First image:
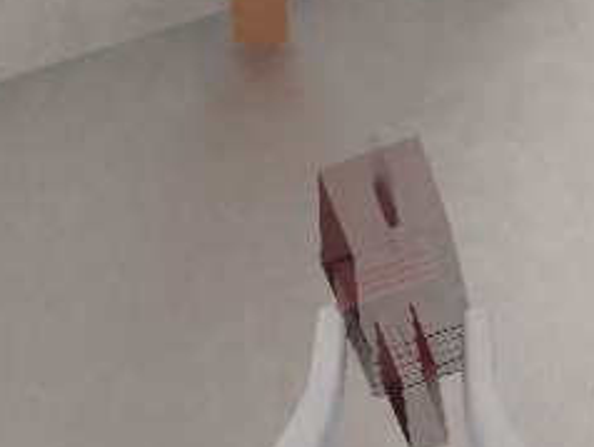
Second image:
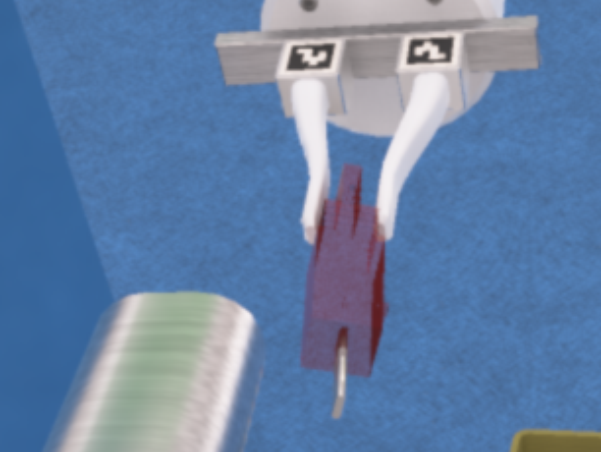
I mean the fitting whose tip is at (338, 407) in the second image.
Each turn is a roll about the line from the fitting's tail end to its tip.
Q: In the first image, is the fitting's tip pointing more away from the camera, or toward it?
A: away
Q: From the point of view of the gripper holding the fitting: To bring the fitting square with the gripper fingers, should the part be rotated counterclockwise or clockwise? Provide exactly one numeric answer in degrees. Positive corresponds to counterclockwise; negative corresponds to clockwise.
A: -19.6
